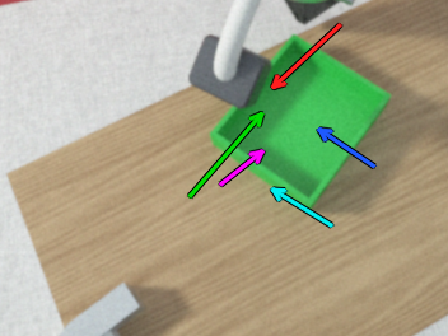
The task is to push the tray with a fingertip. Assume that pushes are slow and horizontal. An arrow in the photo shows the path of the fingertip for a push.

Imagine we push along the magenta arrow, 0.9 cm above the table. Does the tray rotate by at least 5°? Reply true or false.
false
